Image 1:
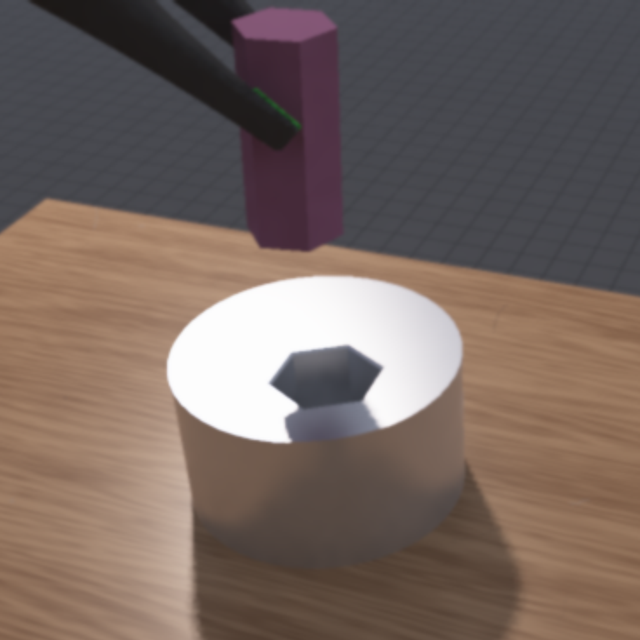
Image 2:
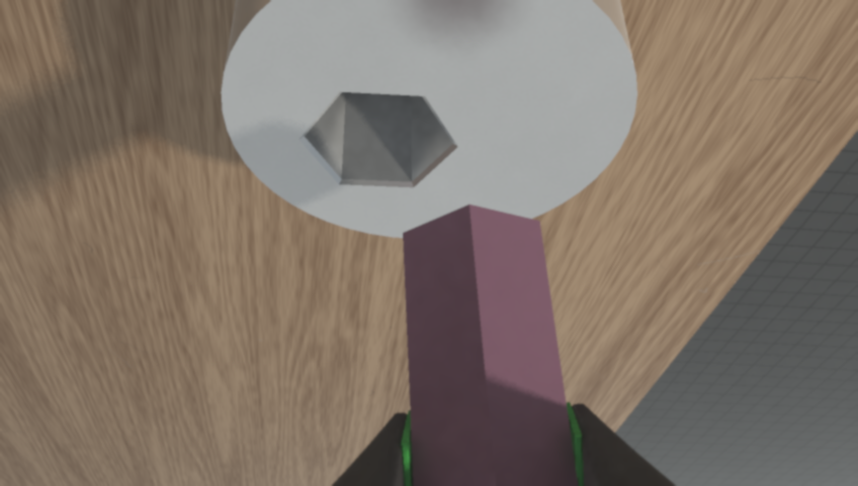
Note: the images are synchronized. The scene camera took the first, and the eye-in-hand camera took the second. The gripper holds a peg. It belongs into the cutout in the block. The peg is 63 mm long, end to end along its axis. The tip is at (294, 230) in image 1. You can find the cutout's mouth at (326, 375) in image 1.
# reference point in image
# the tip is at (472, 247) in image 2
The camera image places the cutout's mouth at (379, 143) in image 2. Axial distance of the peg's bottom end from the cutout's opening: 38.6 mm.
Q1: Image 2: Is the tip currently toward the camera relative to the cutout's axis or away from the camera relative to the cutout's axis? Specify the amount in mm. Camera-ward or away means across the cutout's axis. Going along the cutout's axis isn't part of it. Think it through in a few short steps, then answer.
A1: Image 2: tip at (472, 247), cutout at (379, 143)
Image 1: tip at (294, 230), cutout at (326, 375)
Let g be the gap along the axis, d the offset away from image 2's camera, and s the offset to the right in image 2
s ≈ 19.5 mm
In image 2 it looks 19.8 mm out along the axis: 0.75 g + 0.66 d - 0.04 s = 19.8
In image 1 it looks -5.1 mm across the axis (right is positive): 0.94 d + 0.35 s = -5.1
Solving: g = 38.6 mm, d = -12.7 mm
Answer: Toward, 12.7 mm
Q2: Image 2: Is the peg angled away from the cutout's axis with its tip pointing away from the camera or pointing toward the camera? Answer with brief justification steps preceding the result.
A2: Tip at (472, 247)
30 mm back along its center line: (485, 390)
If it were straight, that would be at (480, 387)
The difference has a component of 3.0 px away from the camera
At about 2.45 px/mm, that's 3.0 / 2.45 = 1.2 mm
Its rear end leans asin(1.2 / 30) = 2° that way, so its tip points toward the camera
Answer: Toward
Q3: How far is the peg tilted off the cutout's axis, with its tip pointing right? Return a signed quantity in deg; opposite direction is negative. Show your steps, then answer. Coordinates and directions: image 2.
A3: Tip at (472, 247)
30 mm back along its center line: (485, 390)
If it were straight, that would be at (480, 387)
The difference has a component of 5.9 px right
At about 5.64 px/mm, that's 5.9 / 5.64 = 1.0 mm
Its rear end leans asin(1.0 / 30) = 2° that way, so its tip points left
Answer: -2
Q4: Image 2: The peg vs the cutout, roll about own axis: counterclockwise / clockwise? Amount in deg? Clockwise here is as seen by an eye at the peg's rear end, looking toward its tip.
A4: Clockwise, 20 degrees
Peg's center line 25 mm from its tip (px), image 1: (290, 153)
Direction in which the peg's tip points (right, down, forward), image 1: [-0.01, 0.82, 0.57]
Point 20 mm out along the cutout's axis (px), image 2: (377, 211)
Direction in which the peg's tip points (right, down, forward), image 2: [-0.05, -0.85, 0.53]
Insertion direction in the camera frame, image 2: [-0.02, -0.83, 0.56]
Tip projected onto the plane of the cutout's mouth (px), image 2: (464, 103)
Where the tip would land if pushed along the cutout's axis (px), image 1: (306, 336)
